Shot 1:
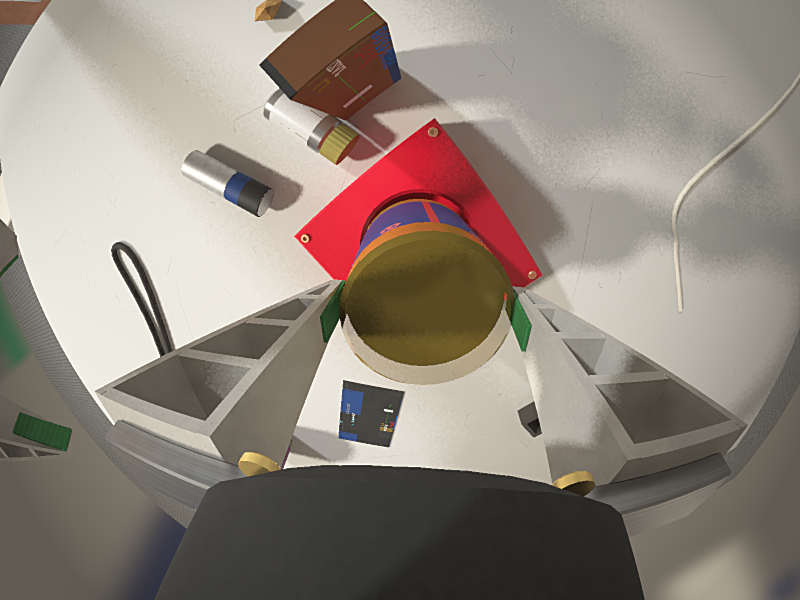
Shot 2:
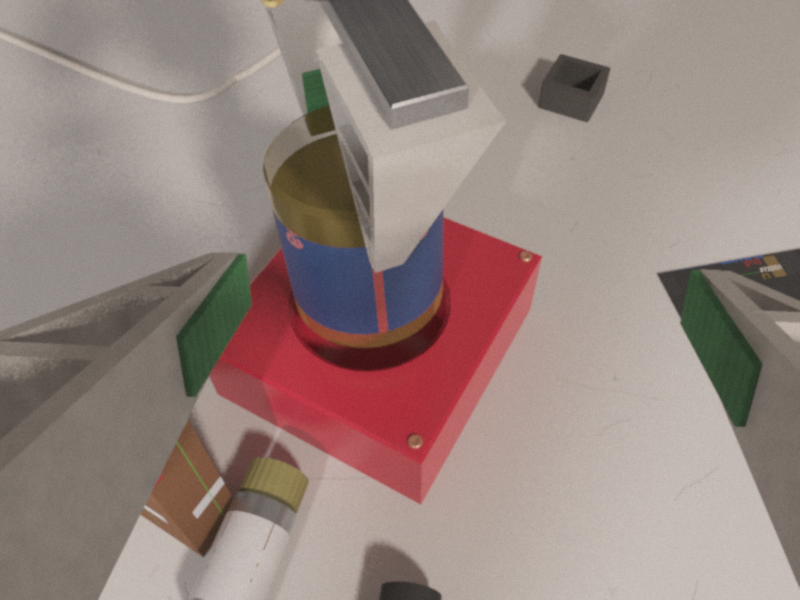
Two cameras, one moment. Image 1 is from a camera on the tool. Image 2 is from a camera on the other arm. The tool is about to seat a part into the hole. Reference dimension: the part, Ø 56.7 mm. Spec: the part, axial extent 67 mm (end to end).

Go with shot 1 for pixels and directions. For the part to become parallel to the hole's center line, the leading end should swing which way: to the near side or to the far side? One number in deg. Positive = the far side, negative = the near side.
0
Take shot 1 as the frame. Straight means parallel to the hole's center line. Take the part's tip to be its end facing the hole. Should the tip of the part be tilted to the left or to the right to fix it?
The tip should be tilted to the right.
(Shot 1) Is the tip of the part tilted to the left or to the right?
The tip is tilted to the left.
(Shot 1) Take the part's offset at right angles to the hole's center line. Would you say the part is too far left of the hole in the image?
Yes
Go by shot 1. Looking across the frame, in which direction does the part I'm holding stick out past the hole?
To the left.
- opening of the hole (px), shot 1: [419, 249]
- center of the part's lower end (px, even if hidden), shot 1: [417, 253]
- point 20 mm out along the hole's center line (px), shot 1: [419, 262]
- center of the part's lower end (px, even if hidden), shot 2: [369, 290]
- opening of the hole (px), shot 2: [369, 301]
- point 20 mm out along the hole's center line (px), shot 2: [367, 269]
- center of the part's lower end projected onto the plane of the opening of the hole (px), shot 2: [370, 303]
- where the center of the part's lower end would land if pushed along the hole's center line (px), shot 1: [417, 248]
